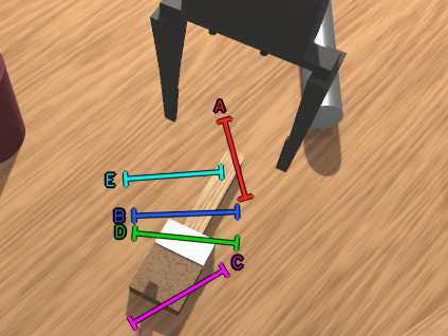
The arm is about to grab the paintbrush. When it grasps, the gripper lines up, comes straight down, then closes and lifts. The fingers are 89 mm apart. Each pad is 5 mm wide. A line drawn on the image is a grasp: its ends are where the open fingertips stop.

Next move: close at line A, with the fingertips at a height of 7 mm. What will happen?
A finger catches its edge, and pushes it aside.
